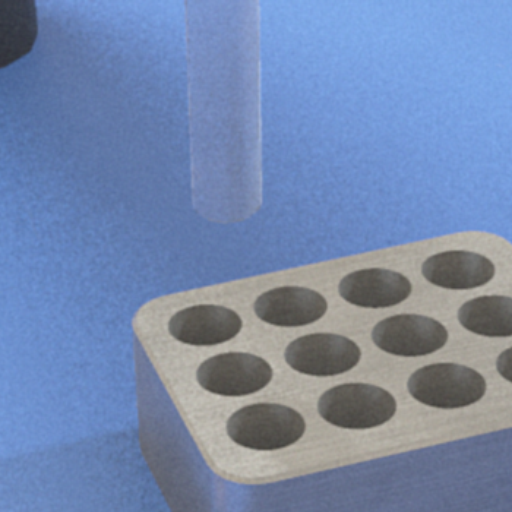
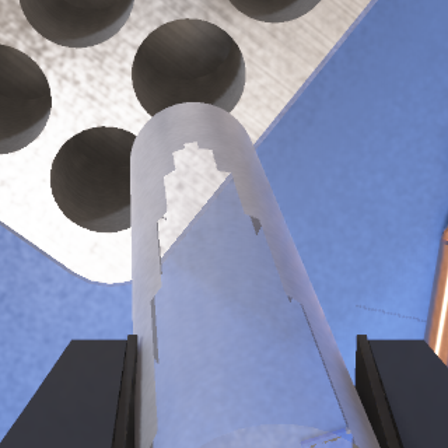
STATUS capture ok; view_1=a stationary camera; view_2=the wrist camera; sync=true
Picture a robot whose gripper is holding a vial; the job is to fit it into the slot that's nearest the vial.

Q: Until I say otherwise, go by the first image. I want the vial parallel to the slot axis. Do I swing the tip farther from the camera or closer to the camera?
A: Closer

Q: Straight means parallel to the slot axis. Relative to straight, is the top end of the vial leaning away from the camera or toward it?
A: It leans 3 degrees toward the camera.

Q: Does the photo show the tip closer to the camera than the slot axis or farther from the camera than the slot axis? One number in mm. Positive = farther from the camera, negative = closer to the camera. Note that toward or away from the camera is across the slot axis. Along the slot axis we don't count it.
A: 1

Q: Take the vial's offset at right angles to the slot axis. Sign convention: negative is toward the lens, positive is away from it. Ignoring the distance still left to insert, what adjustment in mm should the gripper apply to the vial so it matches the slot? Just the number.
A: -1

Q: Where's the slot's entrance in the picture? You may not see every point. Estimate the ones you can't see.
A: (234, 373)

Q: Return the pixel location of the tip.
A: (227, 205)

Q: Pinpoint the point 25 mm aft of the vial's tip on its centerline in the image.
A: (224, 118)

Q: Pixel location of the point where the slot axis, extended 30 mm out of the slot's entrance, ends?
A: (231, 278)

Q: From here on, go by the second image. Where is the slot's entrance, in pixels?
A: (188, 75)

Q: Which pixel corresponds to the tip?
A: (192, 161)

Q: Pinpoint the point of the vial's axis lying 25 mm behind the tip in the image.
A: (203, 216)

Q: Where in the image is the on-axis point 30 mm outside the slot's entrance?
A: (191, 116)

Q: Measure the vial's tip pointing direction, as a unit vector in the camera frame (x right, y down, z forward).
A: [-0.06, -0.24, 0.97]

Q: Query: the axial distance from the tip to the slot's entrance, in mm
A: 51

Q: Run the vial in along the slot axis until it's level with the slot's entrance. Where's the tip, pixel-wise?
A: (187, 80)

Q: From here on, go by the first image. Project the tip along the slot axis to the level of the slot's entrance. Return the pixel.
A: (231, 372)

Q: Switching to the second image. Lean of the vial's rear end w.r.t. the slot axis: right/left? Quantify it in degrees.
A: 2° right

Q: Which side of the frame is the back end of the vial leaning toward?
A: Right
